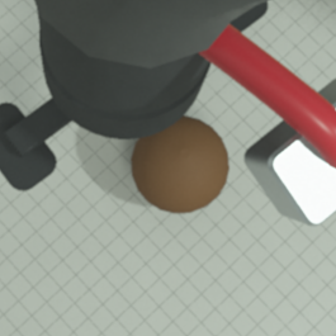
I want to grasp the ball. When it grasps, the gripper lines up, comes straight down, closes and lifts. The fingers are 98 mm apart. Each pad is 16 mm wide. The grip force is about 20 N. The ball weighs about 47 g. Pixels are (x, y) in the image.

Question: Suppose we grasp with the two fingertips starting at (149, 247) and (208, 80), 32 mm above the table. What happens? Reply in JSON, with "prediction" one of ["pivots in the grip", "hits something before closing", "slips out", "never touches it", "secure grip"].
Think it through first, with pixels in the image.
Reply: Way in: clear.
The fingers overlap it by 21 mm from their tips.
Width at the pads: 51 mm
Once gripped, the pads press on it about 10° from head-on.
Weight: about 47 g
Center of mass: (179, 164), 1 mm horizontally from the middle of where it's gripped
The pads can hold that.
Answer: {"prediction": "secure grip"}
